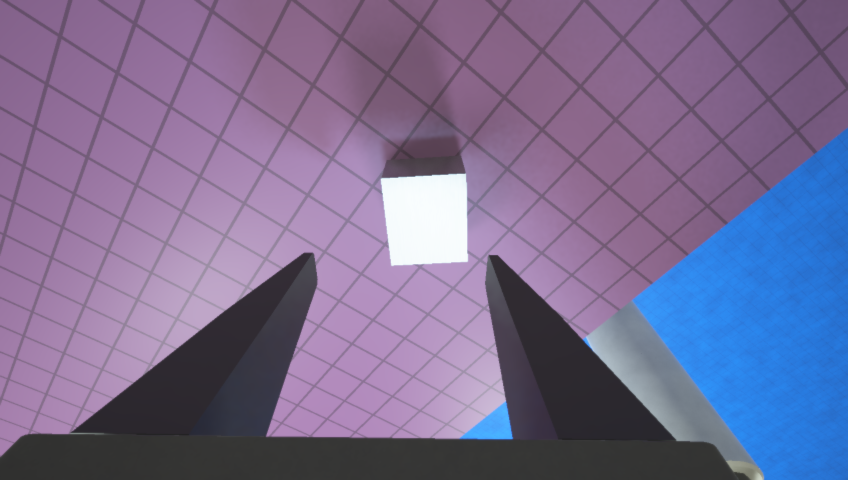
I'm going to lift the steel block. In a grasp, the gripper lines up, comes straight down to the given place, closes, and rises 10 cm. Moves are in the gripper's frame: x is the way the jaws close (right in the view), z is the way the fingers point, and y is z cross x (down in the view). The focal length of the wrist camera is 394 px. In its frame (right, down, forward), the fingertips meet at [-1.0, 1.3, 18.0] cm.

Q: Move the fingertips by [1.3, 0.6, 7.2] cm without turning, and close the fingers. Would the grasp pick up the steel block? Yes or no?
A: Yes

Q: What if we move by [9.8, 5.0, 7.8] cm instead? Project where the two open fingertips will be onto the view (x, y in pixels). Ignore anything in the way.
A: [493, 269] and [606, 270]

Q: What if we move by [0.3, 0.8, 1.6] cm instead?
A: [330, 263] and [486, 265]

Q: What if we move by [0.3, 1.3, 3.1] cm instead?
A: [339, 256] and [482, 258]

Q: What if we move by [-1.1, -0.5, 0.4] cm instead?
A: [292, 252] and [462, 254]

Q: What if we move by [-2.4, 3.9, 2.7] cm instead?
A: [294, 299] and [432, 301]

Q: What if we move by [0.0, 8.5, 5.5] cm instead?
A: [350, 329] and [464, 331]

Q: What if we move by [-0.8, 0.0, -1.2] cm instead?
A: [291, 281] and [472, 283]

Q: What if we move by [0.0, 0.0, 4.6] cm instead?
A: [336, 223] and [475, 224]
